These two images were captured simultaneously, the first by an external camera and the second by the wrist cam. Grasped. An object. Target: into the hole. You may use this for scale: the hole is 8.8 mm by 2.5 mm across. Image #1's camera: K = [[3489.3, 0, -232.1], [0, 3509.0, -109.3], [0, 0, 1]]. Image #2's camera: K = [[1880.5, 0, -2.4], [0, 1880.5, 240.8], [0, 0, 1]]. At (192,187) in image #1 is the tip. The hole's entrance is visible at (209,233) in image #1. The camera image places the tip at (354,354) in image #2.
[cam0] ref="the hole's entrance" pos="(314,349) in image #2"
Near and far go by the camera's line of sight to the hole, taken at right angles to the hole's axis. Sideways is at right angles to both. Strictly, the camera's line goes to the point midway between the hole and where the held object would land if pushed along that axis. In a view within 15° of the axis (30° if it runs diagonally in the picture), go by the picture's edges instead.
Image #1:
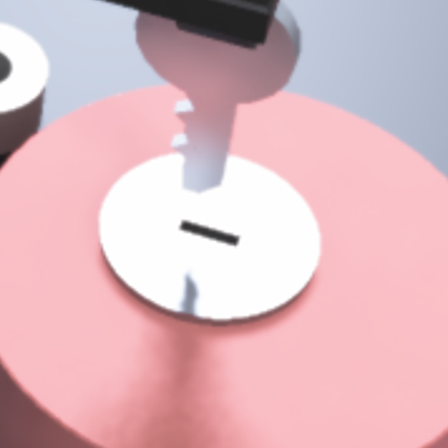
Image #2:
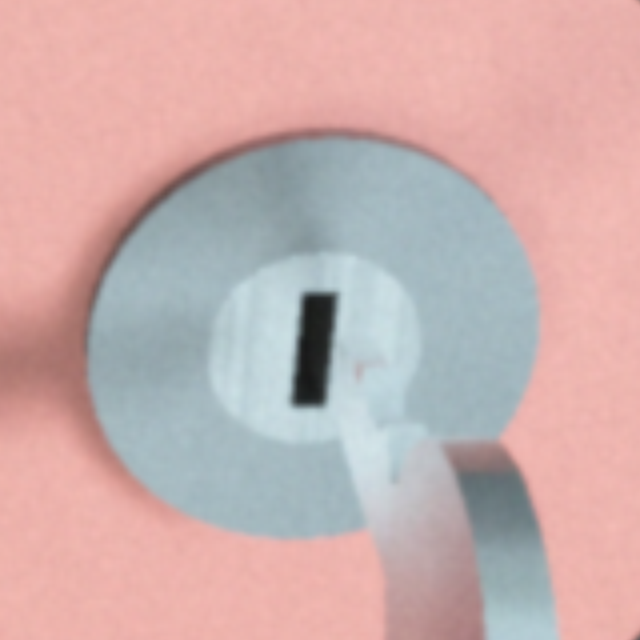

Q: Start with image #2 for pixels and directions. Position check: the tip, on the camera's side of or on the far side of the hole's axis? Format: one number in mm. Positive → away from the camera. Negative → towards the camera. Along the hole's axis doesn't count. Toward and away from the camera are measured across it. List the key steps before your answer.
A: Image #2: tip at (354,354), hole at (314,349)
Image #1: tip at (192,187), hole at (209,233)
Let g be the gap along the axis, d the offset away from image #2's camera, and s the offset to the right in image #2
s ≈ 2.3 mm
In image #2 it looks 1.2 mm out along the axis: 0.51 g + 0.86 d - 0.02 s = 1.2
In image #1 it looks -3.3 mm across the axis (right is positive): 0.96 d - 0.28 s = -3.3
Solving: g = 7.1 mm, d = -2.8 mm
Final answer: -2.8

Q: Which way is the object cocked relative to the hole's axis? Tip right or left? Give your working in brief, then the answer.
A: Tip at (354,354)
20 mm back along its center line: (418,538)
If it were straight, that would be at (433,533)
The difference has a component of 15.3 px left
At about 19.03 px/mm, that's 15.3 / 19.03 = 0.8 mm
Its back end leans asin(0.8 / 20) = 2° that way, so its tip points right
Final answer: Right

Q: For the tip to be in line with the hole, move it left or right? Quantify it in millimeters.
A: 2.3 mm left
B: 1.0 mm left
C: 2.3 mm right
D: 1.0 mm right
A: A
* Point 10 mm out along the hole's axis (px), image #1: (217,184)
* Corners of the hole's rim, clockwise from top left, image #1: (181,218), (242,236), (237,248), (176,230)
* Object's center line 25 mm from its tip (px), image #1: (212,64)
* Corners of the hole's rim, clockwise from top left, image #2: (301,290), (339,291), (326,406), (289,406)
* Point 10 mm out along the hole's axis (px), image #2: (344,426)
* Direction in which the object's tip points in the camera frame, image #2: [0.00, -0.44, 0.90]
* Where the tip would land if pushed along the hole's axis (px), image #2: (332,302)
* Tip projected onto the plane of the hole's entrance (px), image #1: (186,221)

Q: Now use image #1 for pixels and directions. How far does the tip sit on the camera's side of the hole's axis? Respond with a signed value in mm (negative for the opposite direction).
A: -1.4

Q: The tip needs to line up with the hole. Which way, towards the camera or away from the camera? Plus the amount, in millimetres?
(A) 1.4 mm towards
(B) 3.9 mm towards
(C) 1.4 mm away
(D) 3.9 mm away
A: A
